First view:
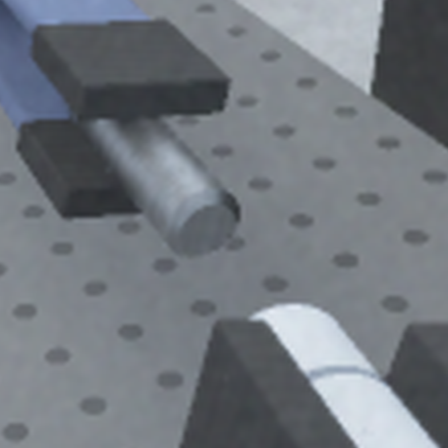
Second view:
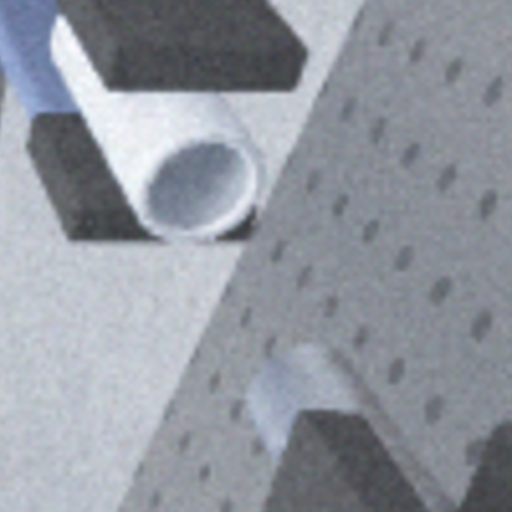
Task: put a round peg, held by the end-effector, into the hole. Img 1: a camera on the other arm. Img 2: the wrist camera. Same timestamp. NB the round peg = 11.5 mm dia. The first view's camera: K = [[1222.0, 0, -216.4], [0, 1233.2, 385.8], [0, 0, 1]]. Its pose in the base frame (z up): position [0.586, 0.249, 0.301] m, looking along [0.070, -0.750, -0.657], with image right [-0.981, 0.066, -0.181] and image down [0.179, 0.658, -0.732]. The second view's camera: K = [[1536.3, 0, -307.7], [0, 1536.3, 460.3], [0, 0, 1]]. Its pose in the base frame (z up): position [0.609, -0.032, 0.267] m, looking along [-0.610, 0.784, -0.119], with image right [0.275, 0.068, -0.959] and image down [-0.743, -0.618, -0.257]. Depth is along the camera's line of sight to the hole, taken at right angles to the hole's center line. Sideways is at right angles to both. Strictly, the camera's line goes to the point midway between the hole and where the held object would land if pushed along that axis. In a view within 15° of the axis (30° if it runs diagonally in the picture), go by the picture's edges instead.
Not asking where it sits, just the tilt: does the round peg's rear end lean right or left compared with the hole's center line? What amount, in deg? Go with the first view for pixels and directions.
left, 2°
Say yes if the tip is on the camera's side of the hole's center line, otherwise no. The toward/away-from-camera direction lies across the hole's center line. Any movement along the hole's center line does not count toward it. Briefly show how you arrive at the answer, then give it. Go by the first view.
The first view: tip at (207, 229), hole at (277, 359)
The second view: tip at (297, 385), hole at (201, 189)
Let g be the gap along the axis, d the offset away from the first view's camera, and s the offset to the right in the first view
s ≈ 2.3 mm
In the first view it looks 21.0 mm out along the axis: 0.64 g - 0.77 d + 0.01 s = 21.0
In the second view it looks 22.8 mm out along the axis: 0.6 g + 0.79 d + 0.11 s = 22.8
Solving: g = 35.1 mm, d = 1.9 mm
Answer: no
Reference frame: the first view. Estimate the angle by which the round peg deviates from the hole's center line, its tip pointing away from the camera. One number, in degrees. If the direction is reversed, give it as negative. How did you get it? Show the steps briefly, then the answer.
Tip at (207, 229)
30 mm back along its center line: (129, 136)
If it were straight, that would be at (147, 148)
The difference has a component of 20.4 px towards the camera
At about 5.32 px/mm, that's 20.4 / 5.32 = 3.8 mm
Its rear end leans asin(3.8 / 30) = 7° that way, so its tip points away from the camera
Answer: 7
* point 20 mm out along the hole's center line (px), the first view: (221, 279)
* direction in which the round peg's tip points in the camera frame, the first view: [0.16, 0.61, -0.78]
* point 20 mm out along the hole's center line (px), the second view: (257, 281)
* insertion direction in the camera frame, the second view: [-0.06, -0.65, 0.76]
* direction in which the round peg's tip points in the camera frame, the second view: [0.00, -0.55, 0.83]
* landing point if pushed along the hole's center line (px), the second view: (194, 211)
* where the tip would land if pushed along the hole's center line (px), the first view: (301, 359)
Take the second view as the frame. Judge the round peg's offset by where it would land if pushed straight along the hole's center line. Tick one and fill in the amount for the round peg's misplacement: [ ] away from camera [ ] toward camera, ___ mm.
Away from camera, 2.3 mm
